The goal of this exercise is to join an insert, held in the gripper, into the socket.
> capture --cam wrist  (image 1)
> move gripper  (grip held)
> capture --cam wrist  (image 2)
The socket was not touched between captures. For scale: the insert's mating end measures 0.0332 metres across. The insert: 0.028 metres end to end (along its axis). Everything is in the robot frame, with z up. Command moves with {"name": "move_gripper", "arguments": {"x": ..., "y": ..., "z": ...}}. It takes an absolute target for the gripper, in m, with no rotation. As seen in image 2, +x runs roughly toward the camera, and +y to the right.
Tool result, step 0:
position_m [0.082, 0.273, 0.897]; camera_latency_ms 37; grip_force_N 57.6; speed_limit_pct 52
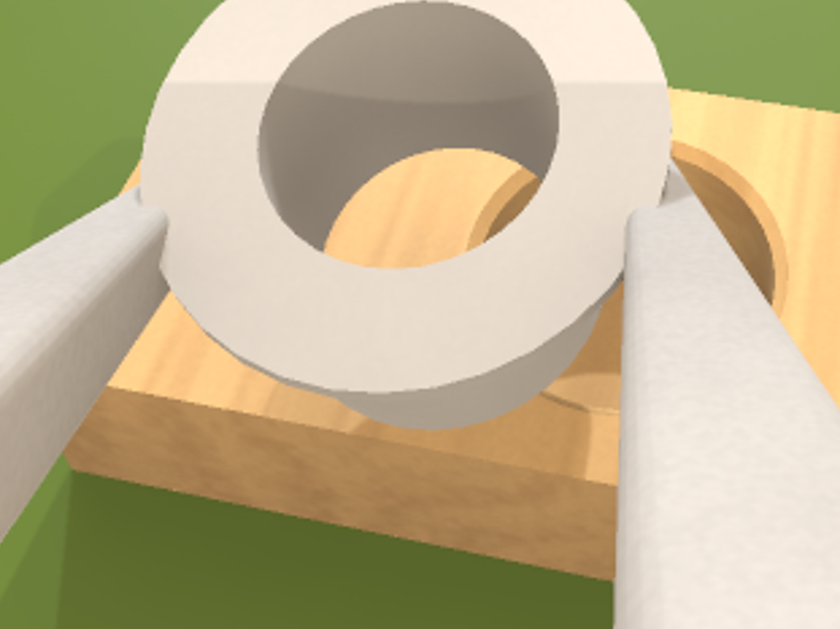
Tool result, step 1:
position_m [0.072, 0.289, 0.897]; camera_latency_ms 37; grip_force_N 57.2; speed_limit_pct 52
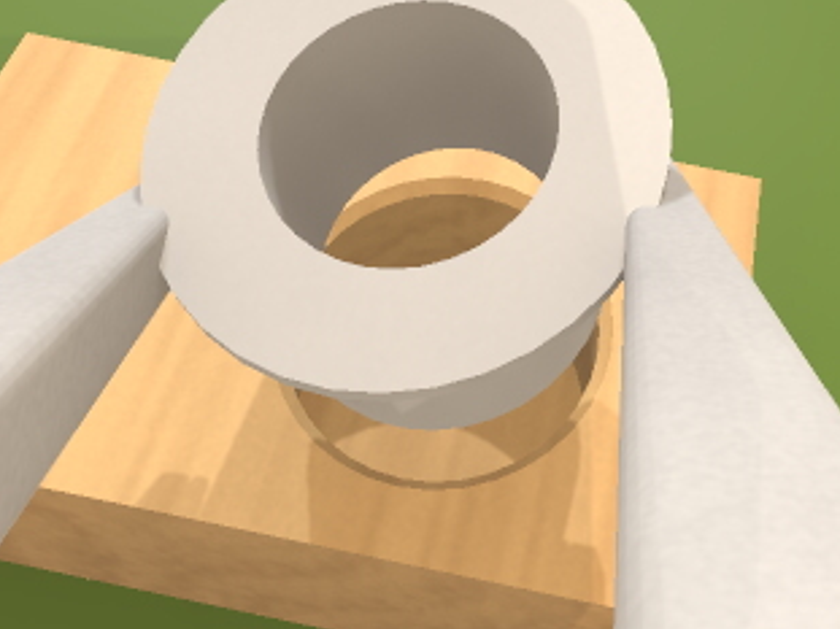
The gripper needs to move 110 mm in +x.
{"name": "move_gripper", "arguments": {"x": 0.182, "y": 0.289, "z": 0.897}}
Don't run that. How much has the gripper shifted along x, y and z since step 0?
[-0.010, 0.016, 0.000]
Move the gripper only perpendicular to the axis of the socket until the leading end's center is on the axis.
{"name": "move_gripper", "arguments": {"x": 0.072, "y": 0.289, "z": 0.897}}
